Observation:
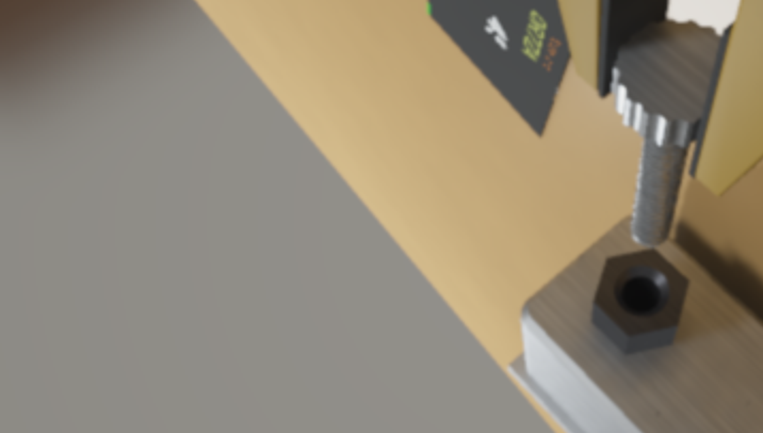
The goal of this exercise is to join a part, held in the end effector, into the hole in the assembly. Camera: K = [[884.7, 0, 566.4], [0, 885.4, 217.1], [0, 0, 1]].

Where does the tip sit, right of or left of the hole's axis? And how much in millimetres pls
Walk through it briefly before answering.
Tip at [650, 230], hole at [641, 291]
Gap along the axis ≈ 32.2 mm
Pushed straight in, it lands at [638, 293]
Its miss has a component of 3.0 px left
Scale that way ≈ 4.4 px/mm
Offset = 3.0 / 4.4 = 0.7 mm
So: Left, 0.7 mm
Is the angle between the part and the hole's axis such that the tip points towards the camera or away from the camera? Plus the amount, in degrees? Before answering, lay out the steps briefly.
Tip at [650, 230]
50 mm back along its center line: [679, 71]
If it were straight, that would be at [680, 75]
The difference has a component of 4.4 px away from the camera
At about 5.51 px/mm, that's 4.4 / 5.51 = 0.8 mm
Its rear end leans asin(0.8 / 50) = 1° that way, so its tip points towards the camera
So: Towards, 1°
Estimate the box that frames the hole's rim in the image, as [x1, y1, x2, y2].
[621, 272, 661, 309]
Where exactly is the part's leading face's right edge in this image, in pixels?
[669, 233]
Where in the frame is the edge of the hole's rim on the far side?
[645, 273]
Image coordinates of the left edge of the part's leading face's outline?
[631, 226]
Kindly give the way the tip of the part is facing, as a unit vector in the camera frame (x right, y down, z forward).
[0.00, 0.48, 0.88]
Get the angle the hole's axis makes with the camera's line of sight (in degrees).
23°
